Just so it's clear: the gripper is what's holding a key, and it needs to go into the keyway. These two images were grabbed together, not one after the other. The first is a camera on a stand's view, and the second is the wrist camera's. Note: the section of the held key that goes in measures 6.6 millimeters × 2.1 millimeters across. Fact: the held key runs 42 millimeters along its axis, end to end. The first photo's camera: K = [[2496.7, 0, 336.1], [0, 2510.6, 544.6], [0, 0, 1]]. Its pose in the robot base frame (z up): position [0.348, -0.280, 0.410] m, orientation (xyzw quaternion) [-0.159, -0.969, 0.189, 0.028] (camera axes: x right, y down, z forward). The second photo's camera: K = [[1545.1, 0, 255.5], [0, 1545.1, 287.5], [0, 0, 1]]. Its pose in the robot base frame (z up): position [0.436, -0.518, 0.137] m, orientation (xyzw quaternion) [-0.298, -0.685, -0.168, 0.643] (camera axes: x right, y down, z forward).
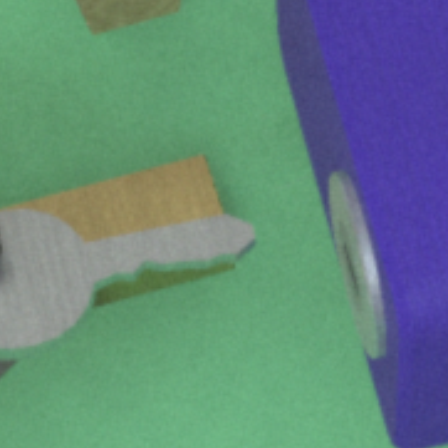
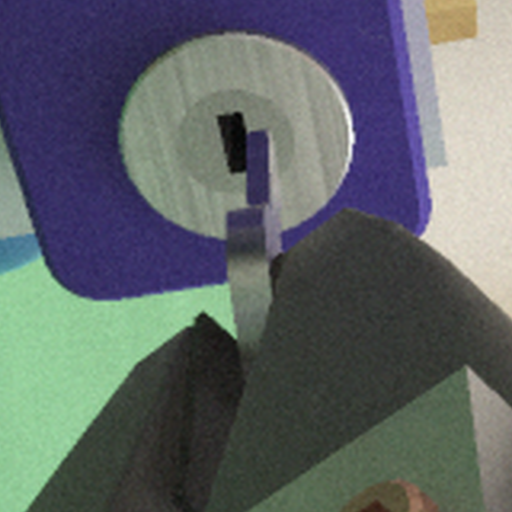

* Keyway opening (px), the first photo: (350, 266)
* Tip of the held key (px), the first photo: (253, 235)
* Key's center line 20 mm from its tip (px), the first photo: (103, 265)
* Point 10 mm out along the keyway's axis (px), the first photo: (277, 283)
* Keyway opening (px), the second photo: (235, 143)
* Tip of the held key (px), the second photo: (262, 145)
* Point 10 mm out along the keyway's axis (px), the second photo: (233, 191)
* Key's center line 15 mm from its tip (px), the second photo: (265, 225)
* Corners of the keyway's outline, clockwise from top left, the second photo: (216, 115), (242, 111), (255, 170), (229, 174)
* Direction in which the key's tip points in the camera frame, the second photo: [-0.01, -0.55, 0.83]
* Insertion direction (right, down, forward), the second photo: [0.01, -0.56, 0.83]
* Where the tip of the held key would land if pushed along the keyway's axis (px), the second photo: (263, 90)
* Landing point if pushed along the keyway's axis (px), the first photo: (340, 215)
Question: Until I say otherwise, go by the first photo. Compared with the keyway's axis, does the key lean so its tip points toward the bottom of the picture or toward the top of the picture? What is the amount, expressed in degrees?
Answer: Down, 1°
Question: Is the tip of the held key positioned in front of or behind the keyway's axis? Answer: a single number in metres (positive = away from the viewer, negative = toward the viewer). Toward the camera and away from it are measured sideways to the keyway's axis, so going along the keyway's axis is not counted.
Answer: -0.001
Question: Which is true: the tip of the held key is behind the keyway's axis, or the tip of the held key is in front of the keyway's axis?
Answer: In front
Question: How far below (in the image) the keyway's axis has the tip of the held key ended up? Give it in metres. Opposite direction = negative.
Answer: -0.007
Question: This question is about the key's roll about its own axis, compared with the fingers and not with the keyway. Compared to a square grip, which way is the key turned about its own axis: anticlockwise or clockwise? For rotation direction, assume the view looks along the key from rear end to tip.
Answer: Clockwise
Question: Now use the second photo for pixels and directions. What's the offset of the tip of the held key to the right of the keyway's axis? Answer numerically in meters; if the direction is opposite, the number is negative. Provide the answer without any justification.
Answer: 0.003
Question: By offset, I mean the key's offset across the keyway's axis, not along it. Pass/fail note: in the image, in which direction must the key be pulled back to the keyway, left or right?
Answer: Left
